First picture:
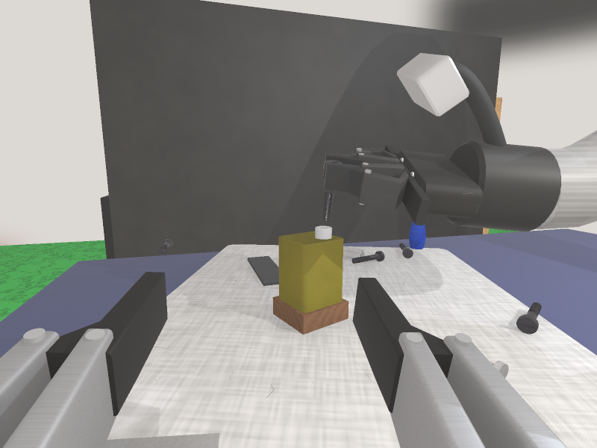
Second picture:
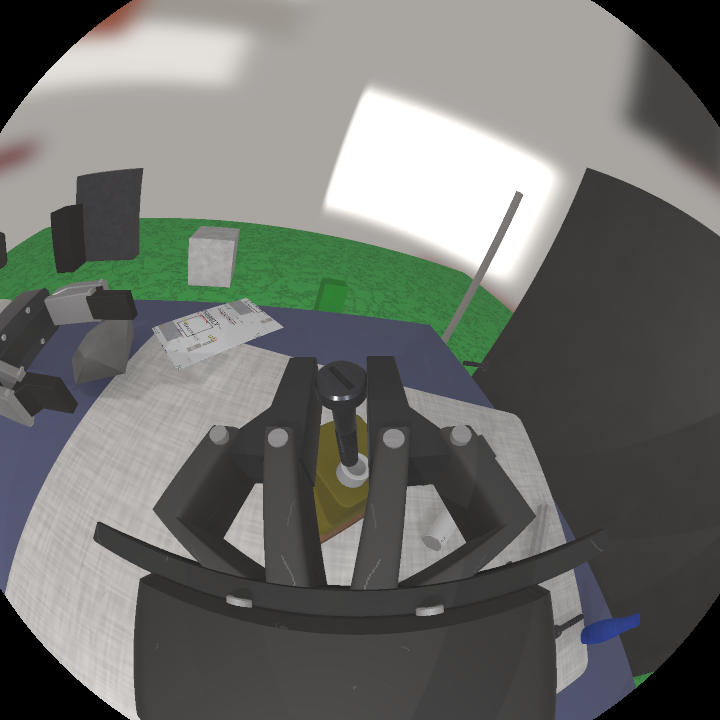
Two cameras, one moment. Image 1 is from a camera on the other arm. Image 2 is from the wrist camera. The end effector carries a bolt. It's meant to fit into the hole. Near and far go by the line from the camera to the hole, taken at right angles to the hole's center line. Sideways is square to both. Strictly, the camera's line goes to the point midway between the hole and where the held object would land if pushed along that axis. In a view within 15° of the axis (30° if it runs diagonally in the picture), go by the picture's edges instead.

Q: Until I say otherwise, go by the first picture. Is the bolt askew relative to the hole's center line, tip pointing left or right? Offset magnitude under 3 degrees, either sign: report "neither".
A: left

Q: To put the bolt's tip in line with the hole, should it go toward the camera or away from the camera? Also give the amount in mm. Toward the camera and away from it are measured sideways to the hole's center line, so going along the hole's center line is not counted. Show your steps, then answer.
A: The first picture: tip at [325, 220], hole at [323, 227]
The second picture: tip at [349, 459], hole at [356, 465]
Let g be the gap along the axis, d the offset away from the first picture's camera, and s the offset to the right in the first picture
s ≈ 1.9 mm
In the first picture it looks 6.0 mm out along the axis: 0.98 g + 0.19 d = 6.0
In the second picture it looks -4.2 mm across the axis (right is positive): 0.9 d + 0.44 s = -4.2
Solving: g = 7.2 mm, d = -5.6 mm
So: away, 5.6 mm

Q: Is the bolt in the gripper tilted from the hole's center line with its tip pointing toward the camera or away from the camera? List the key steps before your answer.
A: If it were straight, the bolt would be seen about 80° from end-on
It's seen about 62° from end-on
Its tail end leans 80 - 62 = 18° toward the camera, so its tip points away from the camera
So: away

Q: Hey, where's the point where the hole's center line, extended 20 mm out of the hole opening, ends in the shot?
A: [323, 205]

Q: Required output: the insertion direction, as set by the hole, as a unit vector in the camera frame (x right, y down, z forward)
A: [0.00, 0.98, 0.18]

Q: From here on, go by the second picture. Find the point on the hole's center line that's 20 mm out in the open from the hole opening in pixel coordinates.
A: [371, 442]

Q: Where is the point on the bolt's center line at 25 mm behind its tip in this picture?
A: [346, 429]

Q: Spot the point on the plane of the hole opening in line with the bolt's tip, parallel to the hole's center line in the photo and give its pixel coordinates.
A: [344, 466]

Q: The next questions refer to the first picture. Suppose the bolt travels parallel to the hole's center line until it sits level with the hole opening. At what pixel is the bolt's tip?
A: [325, 228]

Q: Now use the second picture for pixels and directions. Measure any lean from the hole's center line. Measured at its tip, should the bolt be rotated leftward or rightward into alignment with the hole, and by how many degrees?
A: Leftward, 14°

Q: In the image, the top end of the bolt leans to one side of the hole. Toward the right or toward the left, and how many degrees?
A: Toward the left, 14°
